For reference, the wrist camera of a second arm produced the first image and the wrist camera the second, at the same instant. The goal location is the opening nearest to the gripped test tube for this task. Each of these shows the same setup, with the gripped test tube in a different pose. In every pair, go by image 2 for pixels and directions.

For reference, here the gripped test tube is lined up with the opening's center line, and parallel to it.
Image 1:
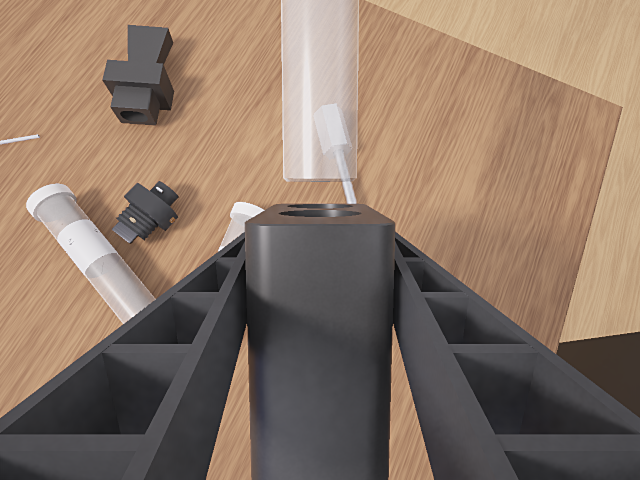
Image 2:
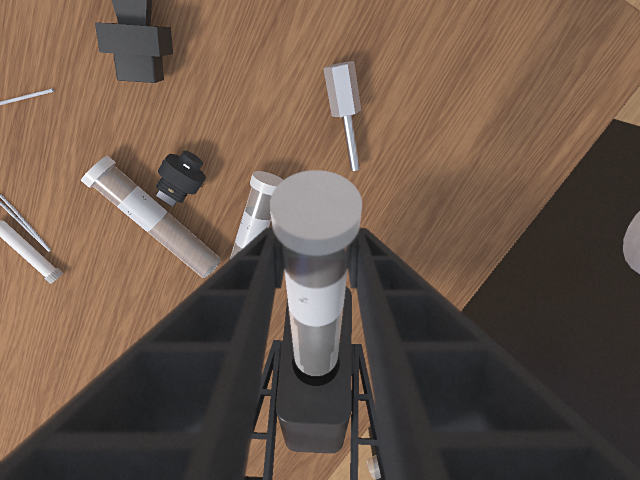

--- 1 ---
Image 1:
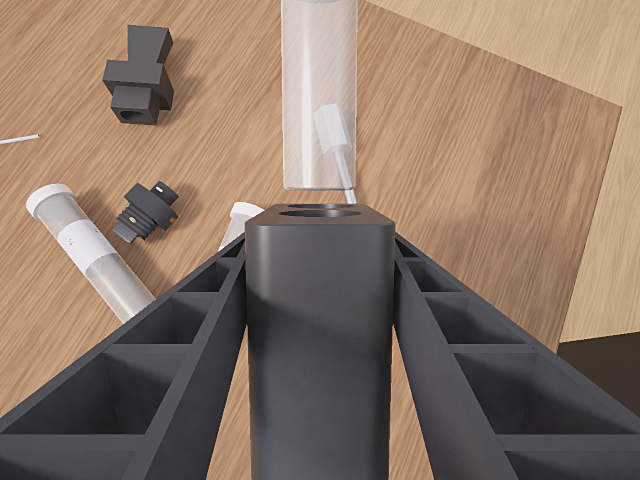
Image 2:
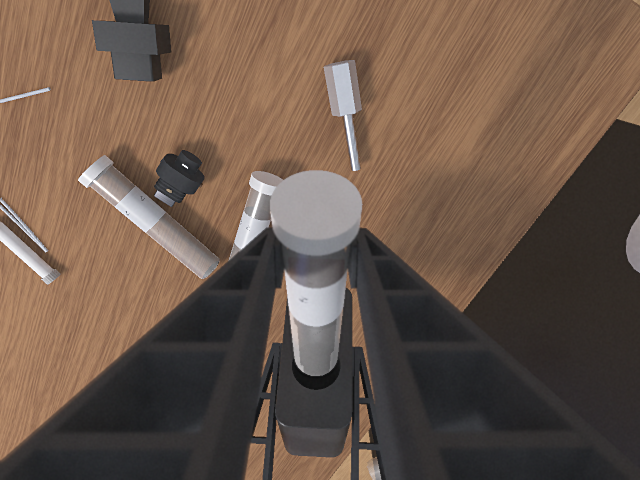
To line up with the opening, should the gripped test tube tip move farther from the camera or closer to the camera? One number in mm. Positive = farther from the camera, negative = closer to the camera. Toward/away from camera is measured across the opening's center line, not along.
-2.7
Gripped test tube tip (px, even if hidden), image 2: (316, 355)
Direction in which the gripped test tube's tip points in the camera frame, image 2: [-0.01, 0.60, 0.80]
